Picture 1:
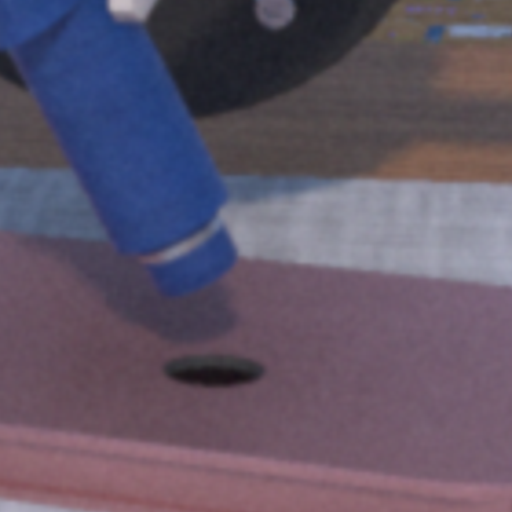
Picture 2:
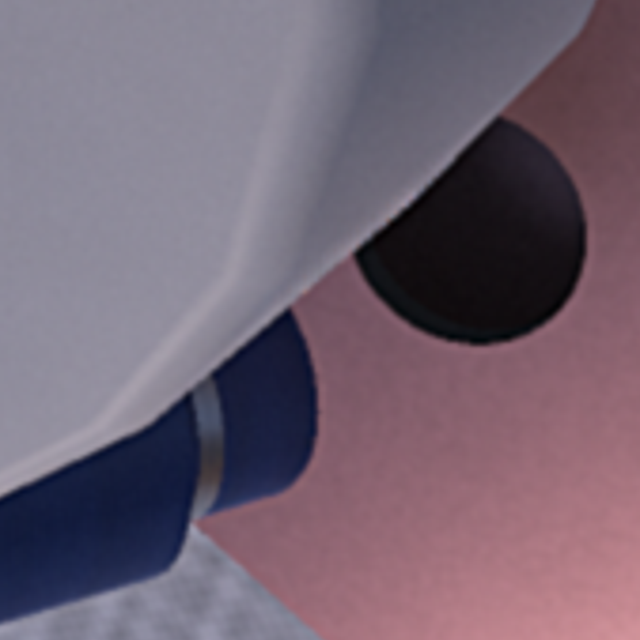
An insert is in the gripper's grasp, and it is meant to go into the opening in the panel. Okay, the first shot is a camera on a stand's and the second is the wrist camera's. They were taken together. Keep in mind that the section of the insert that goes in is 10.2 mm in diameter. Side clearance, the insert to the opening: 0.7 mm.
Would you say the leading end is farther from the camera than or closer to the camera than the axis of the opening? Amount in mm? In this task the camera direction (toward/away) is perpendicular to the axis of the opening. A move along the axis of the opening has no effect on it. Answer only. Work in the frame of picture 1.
Closer, 2.3 mm
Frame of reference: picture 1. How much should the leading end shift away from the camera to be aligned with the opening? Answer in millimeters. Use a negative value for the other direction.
2.3
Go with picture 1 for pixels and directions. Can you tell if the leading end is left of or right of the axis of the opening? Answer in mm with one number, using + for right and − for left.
-1.8
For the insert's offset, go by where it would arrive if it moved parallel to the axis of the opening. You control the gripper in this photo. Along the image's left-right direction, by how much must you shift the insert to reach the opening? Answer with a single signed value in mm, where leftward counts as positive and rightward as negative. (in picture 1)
-1.8 mm
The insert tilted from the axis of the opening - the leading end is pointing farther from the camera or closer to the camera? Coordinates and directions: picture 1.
Farther
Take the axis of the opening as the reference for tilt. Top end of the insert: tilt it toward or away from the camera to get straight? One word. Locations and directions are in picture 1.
away
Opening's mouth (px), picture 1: x=213, y=370
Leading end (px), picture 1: x=199, y=274
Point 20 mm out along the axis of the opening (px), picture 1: x=216, y=200
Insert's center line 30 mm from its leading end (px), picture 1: x=77, y=41
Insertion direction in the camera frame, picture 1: [0.01, 0.95, 0.32]
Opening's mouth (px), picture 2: x=461, y=229
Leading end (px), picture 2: x=259, y=382
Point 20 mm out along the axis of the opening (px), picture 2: x=197, y=448
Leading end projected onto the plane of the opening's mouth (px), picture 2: x=411, y=256
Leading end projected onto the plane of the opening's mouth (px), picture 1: x=197, y=376
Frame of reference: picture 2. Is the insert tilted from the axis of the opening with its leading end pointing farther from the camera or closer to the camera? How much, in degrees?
Closer, 16°
